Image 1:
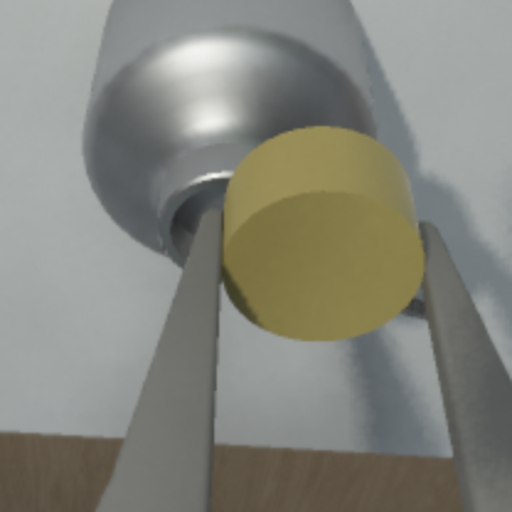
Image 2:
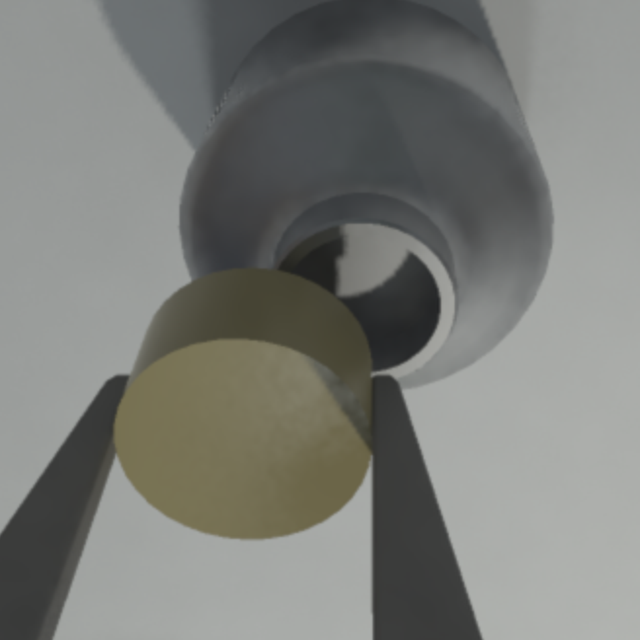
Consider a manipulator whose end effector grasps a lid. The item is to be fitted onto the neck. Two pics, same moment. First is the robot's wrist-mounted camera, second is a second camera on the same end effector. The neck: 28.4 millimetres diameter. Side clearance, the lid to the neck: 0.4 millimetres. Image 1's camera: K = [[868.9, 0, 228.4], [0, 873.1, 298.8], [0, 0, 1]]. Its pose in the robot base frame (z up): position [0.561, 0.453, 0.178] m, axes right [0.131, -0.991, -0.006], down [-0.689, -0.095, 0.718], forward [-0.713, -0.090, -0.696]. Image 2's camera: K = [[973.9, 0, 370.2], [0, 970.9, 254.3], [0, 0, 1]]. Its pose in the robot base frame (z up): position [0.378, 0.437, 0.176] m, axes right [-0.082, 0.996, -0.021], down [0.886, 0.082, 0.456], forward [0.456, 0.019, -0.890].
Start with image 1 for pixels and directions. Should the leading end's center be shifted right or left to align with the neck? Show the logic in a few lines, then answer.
Leading end at (317, 205), neck at (230, 232)
Gap along the axis ≈ 1.8 mm
Pushed straight on, it lands at (316, 198)
Its miss has a component of 87.6 px right
Scale that way ≈ 5.28 px/mm
Offset = 87.6 / 5.28 = 16.6 mm
Final answer: Left
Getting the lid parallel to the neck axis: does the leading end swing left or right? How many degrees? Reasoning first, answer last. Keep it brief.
Leading end at (317, 205)
10 mm back along its center line: (319, 240)
If it were straight, that would be at (320, 241)
The difference has a component of 1.0 px left
At about 5.69 px/mm, that's 1.0 / 5.69 = 0.2 mm
Its tail end leans asin(0.2 / 10) = 1° that way, so its leading end points right
Final answer: Left, 1 degree
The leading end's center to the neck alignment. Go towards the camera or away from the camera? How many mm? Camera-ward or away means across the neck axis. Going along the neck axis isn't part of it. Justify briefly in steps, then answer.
Image 1: leading end at (317, 205), neck at (230, 232)
Image 2: leading end at (257, 365), neck at (361, 307)
Let g be the gap along the axis, d the offset away from image 1's camera, and s the offset to the right in image 1
s ≈ 16.6 mm
In image 1 it looks -5.2 mm out along the axis: 0.66 g + 0.75 d - 0.06 s = -5.2
In image 2 it looks 9.7 mm out along the axis: 0.5 g - 0.85 d + 0.15 s = 9.7
Solving: g = 2.0 mm, d = -7.3 mm
Final answer: Away, 7.3 mm
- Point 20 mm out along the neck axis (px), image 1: (229, 308)
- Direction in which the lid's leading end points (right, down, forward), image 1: [0.03, -0.70, 0.72]
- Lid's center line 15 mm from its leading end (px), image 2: (246, 429)
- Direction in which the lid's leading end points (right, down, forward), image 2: [0.00, -0.48, 0.88]
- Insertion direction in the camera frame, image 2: [0.02, -0.46, 0.89]
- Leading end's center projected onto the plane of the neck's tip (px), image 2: (259, 358)
